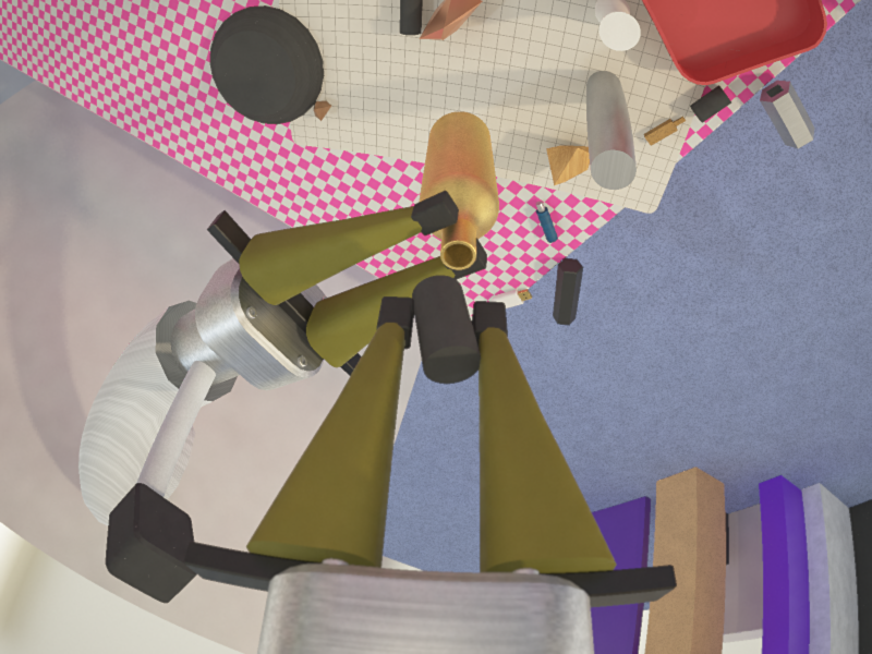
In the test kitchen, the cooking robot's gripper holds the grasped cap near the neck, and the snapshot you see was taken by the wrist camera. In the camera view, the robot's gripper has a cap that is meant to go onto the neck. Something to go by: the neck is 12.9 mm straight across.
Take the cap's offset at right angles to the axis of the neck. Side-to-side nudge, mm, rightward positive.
6.6 mm

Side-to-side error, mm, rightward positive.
-6.6 mm

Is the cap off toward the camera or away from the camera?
away from the camera

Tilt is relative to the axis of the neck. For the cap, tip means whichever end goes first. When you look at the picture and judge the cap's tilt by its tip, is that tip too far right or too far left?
The tip is too far left.

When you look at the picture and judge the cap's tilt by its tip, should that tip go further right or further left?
The tip should go further right.

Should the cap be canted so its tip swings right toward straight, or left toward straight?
Right

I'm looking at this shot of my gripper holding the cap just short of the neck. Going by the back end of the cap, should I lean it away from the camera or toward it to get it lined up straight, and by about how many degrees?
Toward the camera, 2°

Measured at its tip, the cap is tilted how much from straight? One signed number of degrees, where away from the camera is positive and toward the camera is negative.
-2°
